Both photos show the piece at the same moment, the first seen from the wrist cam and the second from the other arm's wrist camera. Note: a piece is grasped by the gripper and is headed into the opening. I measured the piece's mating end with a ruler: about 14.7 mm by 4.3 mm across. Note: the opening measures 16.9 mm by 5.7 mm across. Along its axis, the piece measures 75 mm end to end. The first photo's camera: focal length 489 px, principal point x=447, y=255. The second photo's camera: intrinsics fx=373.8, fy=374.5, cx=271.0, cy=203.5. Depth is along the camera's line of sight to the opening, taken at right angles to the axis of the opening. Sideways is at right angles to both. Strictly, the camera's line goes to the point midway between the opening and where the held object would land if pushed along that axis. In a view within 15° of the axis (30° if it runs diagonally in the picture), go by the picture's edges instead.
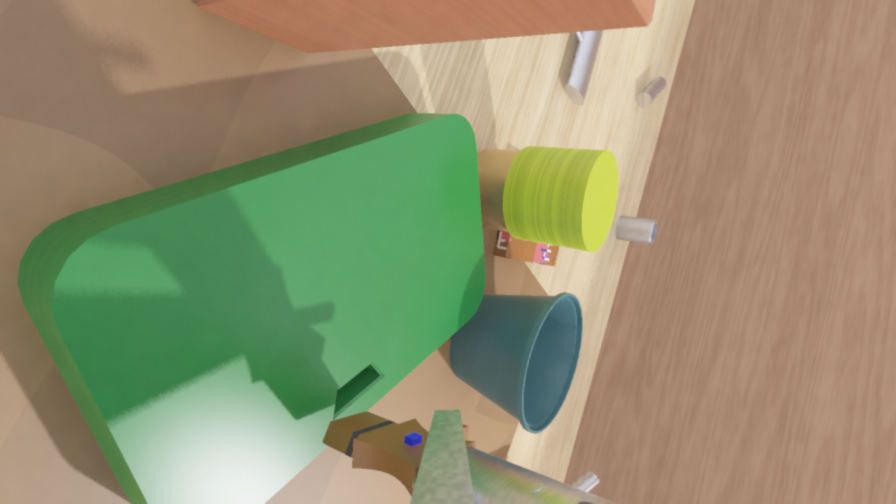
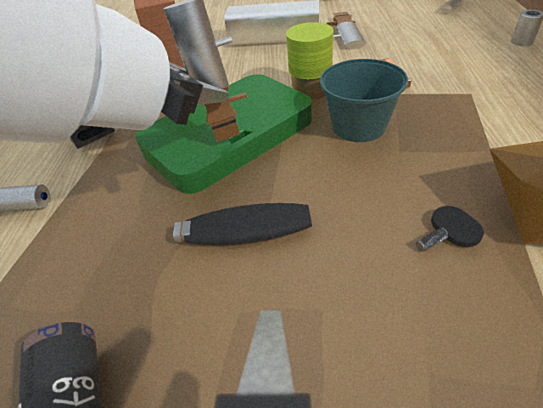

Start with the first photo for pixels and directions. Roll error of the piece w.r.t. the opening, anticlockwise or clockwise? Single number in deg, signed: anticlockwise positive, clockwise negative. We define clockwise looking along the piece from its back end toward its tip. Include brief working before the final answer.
Across its tip, its midline runs from x=347, y=433 to x=348, y=416
Matched to the opening, that would run from x=350, y=431 to x=345, y=417
So it's rolled about 24° clockwise
=> -24
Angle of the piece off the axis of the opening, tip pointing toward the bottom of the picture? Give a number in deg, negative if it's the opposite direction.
3
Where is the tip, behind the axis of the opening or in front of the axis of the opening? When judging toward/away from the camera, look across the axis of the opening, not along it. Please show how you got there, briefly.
The first photo: tip at x=347, y=424, opening at x=358, y=386
The second photo: tip at x=228, y=136, opening at x=239, y=135
Let g be the gap along the axis, d the offset away from the first photo's camera, and s the offset downward in the first photo
s ≈ 8.9 mm
In the first photo it looks 1.7 mm out along the axis: 0.78 g + 0.63 d - 0.03 s = 1.7
In the second photo it looks -6.8 mm across the axis (right is positive): 0.91 d - 0.4 s = -6.8
Solving: g = 5.4 mm, d = -3.6 mm
=> In front
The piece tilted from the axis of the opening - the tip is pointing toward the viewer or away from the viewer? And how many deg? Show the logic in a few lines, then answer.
If it were straight, the piece would be seen about 52° from end-on
It's seen about 44° from end-on
Its back end leans 52 - 44 = 8° toward the viewer, so its tip points away from the viewer
=> 8 deg away
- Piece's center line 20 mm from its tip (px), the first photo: x=408, y=451
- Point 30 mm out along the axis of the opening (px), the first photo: x=455, y=431
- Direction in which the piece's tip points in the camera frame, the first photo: [-0.77, -0.06, 0.64]
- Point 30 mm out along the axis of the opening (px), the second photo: x=231, y=92
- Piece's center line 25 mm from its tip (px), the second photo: x=215, y=98
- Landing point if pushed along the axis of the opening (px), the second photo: x=229, y=143
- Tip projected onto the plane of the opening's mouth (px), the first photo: x=332, y=416
